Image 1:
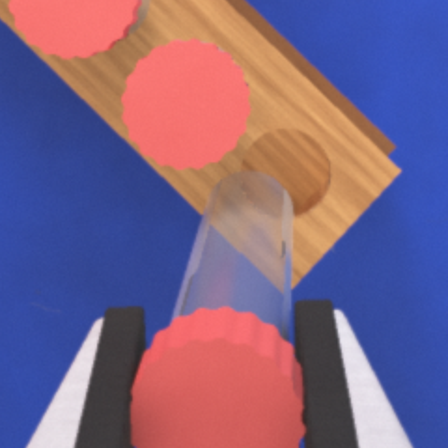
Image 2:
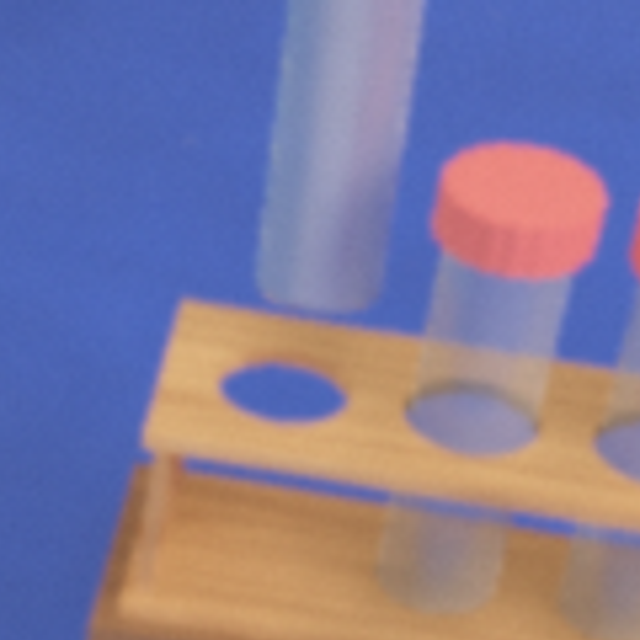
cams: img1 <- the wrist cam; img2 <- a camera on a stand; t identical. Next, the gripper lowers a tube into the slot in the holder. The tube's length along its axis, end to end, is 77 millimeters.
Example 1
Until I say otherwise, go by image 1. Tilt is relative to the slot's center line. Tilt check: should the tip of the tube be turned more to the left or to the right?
left
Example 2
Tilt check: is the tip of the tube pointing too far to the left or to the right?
right
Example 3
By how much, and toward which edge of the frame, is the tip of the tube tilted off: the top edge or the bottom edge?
10° toward the top edge
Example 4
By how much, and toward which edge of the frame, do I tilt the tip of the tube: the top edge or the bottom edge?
10° toward the bottom edge
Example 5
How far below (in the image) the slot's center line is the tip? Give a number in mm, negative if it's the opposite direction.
6.6
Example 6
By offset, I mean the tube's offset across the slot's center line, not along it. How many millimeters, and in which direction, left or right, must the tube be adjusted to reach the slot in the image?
9.8 mm, right
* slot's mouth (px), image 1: (285, 174)
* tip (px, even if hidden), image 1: (249, 211)
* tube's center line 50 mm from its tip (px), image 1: (231, 324)
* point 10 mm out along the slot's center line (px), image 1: (288, 182)
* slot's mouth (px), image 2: (284, 386)
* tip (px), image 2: (317, 292)
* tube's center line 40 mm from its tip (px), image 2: (349, 52)
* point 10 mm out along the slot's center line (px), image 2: (293, 334)
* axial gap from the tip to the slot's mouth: 11.7 mm
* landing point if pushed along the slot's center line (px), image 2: (306, 353)
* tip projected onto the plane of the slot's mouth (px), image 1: (248, 200)
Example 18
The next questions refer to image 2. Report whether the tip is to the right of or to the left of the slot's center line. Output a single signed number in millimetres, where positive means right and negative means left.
2.8
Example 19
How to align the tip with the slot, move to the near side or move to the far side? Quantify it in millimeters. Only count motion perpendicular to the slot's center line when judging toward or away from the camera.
near side, 11.5 mm
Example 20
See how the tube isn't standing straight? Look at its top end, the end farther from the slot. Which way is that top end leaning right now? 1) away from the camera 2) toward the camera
1
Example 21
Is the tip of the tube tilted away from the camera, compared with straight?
No
